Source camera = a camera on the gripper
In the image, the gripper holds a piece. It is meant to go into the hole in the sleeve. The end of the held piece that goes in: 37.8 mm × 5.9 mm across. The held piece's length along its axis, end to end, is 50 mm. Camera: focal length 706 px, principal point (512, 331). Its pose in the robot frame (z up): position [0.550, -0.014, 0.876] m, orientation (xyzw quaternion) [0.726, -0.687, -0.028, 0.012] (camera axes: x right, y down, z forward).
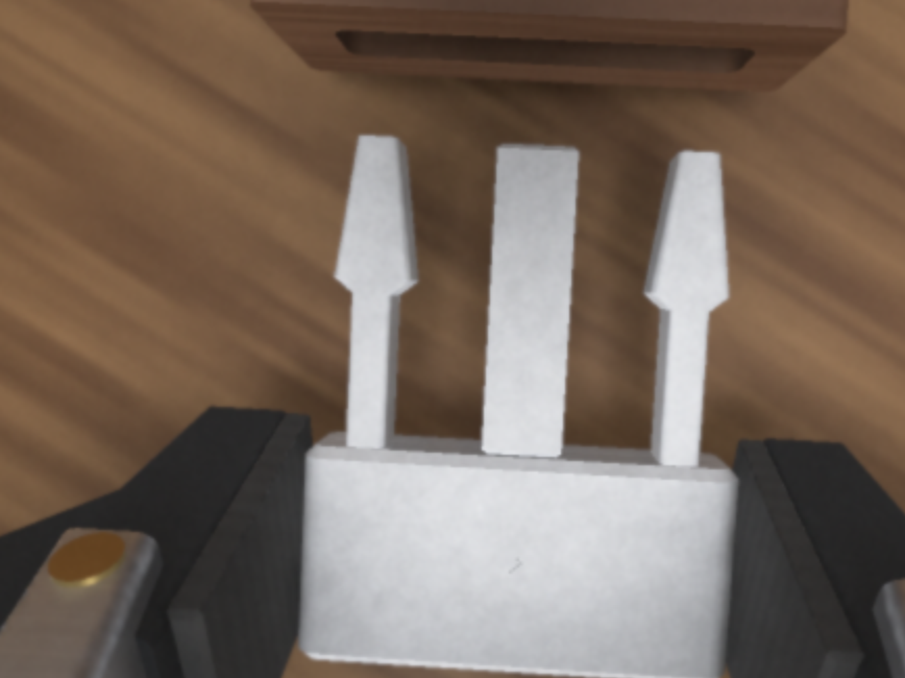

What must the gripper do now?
It's lined up and straight, so guide it straight in.
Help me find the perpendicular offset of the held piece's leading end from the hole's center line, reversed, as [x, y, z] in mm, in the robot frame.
[0.0, 0.0, 0.0]
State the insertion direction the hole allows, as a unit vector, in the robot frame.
[1.00, 0.00, 0.00]
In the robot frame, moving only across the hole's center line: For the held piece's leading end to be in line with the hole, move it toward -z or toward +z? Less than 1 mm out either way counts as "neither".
neither
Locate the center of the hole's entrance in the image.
(543, 52)
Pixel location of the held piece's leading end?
(538, 150)
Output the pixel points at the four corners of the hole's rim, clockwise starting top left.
(331, 29), (760, 49), (736, 73), (351, 55)
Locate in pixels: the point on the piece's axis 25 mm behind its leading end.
(524, 405)
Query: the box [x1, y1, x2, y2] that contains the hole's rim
[331, 29, 760, 73]
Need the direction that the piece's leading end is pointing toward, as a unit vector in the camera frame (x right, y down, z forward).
[0.05, -1.00, -0.06]
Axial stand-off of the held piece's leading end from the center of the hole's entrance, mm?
9.3 mm
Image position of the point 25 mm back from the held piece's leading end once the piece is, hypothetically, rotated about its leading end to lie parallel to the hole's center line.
(524, 405)
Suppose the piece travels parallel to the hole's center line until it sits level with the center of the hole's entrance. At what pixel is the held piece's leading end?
(543, 52)
